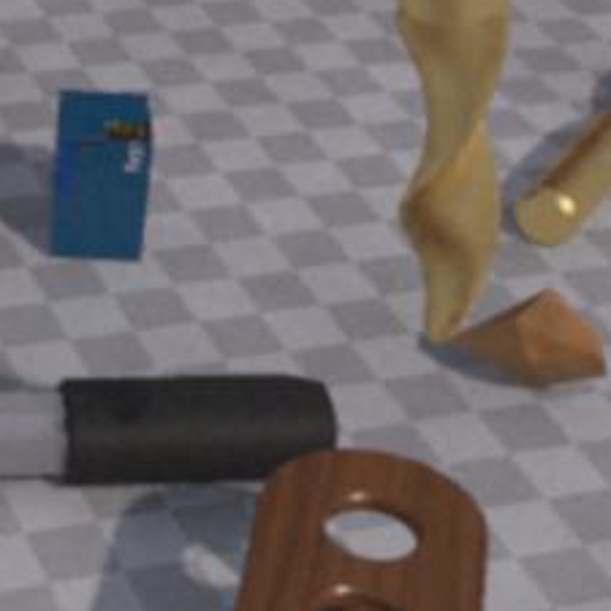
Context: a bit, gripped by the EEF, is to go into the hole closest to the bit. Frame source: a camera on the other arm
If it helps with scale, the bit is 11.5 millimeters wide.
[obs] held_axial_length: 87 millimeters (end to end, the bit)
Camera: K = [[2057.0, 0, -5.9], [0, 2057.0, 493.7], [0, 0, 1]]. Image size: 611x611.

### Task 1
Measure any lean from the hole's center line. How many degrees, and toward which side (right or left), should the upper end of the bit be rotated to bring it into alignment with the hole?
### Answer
7° to the right
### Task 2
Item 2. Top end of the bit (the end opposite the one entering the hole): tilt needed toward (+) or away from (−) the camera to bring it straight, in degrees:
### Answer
-18°
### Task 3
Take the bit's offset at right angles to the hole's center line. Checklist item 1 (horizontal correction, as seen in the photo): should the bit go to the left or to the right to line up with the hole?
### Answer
Left
